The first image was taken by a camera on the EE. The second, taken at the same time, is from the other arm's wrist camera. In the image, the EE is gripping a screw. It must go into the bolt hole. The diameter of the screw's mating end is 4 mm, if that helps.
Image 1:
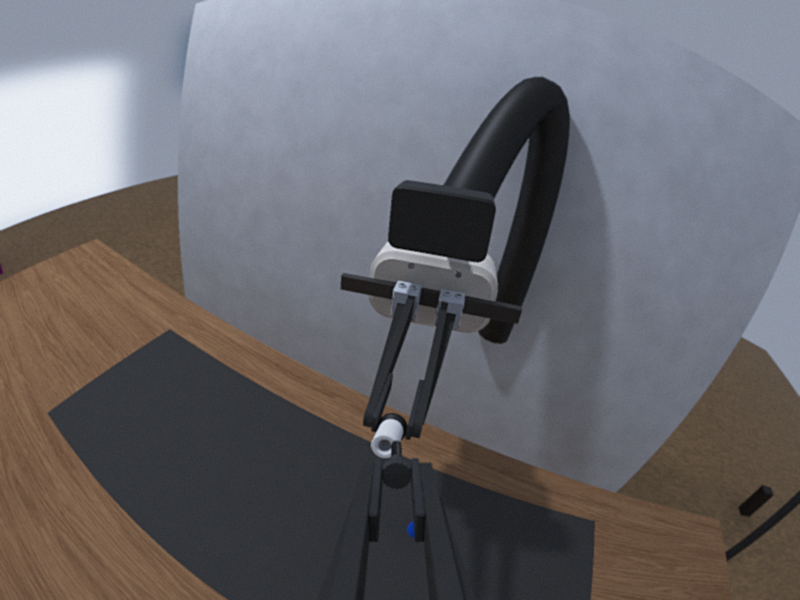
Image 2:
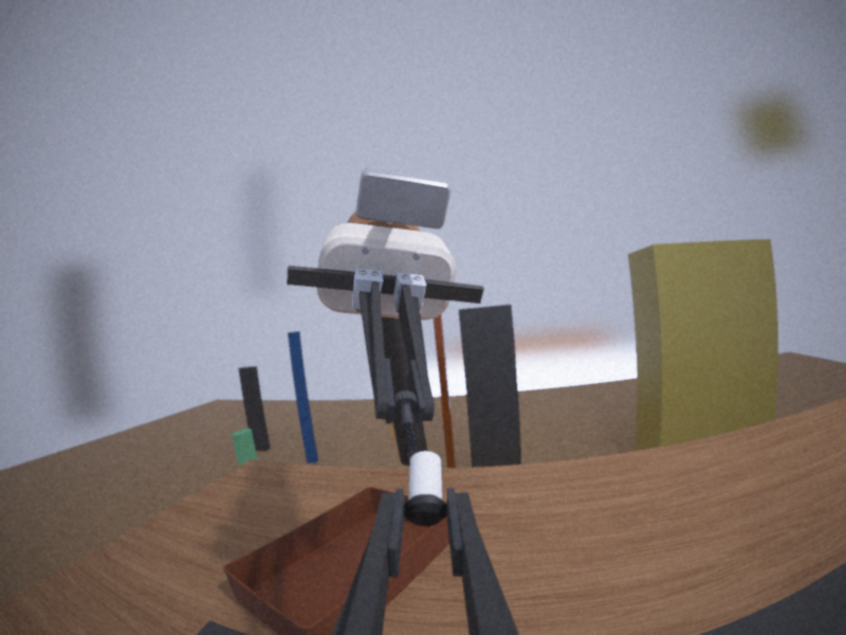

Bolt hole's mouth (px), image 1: (384, 446)
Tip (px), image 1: (396, 444)
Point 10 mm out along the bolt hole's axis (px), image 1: (379, 457)
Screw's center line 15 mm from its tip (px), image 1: (396, 460)
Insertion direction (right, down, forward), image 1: [0.13, -0.01, 0.99]
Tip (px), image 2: (412, 455)
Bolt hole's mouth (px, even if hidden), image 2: (425, 460)
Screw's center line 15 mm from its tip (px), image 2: (407, 423)
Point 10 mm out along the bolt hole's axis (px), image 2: (425, 439)
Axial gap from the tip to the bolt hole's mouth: 0 mm
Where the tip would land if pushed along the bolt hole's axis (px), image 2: (412, 456)
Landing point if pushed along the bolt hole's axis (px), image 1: (396, 444)
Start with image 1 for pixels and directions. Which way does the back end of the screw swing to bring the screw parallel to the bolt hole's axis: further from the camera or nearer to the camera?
Further
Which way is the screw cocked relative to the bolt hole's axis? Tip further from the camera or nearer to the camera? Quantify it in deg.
5.3° further
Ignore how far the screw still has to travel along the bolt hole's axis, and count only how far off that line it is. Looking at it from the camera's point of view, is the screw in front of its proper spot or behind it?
front
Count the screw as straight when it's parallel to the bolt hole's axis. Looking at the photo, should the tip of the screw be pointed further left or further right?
It should be pointed further right.
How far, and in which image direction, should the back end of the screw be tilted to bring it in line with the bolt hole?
6.8° to the left
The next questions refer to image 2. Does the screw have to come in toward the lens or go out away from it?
out
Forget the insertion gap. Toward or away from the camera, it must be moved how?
Away from the camera
